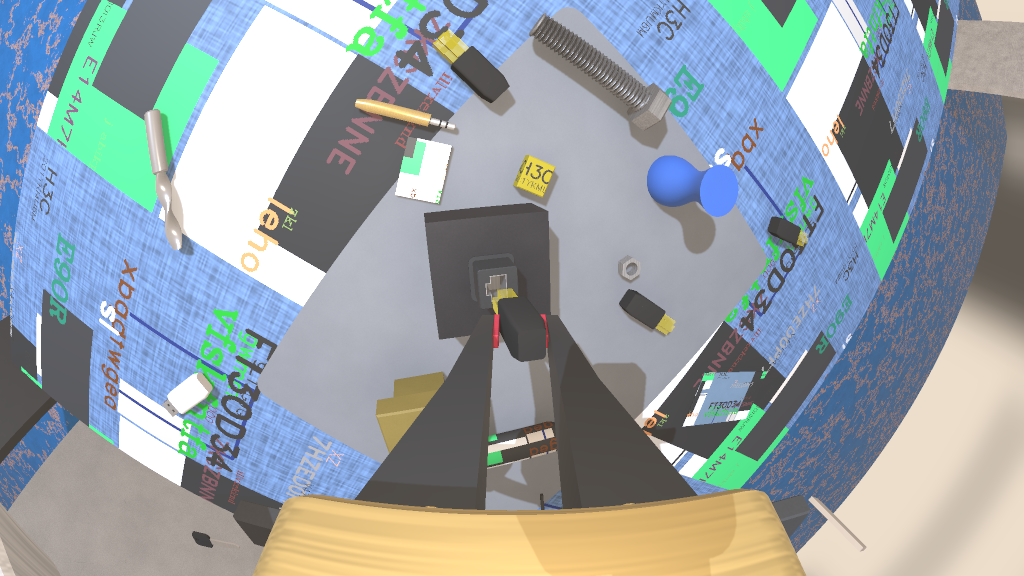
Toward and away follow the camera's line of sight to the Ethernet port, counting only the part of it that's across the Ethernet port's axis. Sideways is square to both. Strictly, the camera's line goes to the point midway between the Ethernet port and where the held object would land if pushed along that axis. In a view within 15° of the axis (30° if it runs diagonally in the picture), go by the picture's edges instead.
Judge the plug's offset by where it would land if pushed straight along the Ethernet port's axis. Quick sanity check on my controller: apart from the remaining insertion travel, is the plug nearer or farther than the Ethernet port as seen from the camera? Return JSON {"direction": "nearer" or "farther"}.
{"direction": "farther"}
